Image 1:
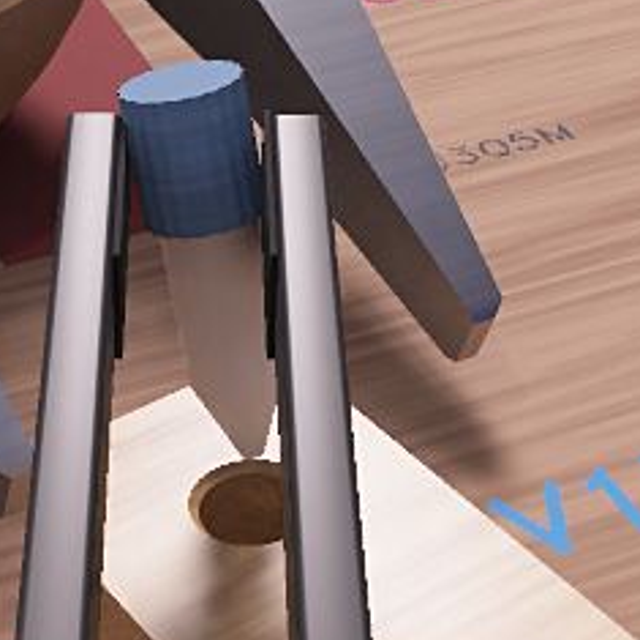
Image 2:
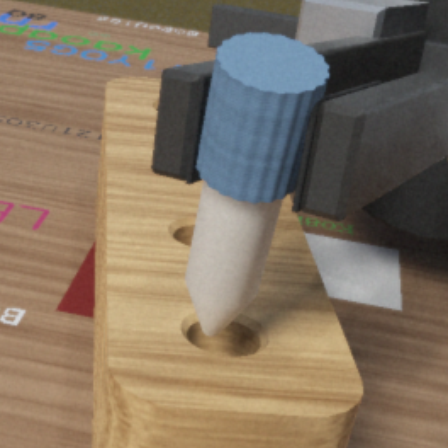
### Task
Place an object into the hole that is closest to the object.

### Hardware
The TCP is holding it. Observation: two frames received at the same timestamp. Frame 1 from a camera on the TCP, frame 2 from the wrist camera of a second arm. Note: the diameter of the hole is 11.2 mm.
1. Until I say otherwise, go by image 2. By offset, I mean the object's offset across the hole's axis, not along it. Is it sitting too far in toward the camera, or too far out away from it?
Too far in toward the camera
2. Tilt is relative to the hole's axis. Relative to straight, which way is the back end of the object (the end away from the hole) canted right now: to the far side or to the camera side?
Camera side
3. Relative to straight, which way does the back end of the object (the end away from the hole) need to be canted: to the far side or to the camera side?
Far side
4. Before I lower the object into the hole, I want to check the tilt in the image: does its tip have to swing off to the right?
Yes
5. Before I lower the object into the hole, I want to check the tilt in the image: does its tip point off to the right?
No
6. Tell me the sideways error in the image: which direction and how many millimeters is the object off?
Left, 2 mm
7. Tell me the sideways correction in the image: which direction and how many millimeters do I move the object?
Right, 2 mm
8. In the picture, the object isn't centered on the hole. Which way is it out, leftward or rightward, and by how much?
Leftward, 2 mm
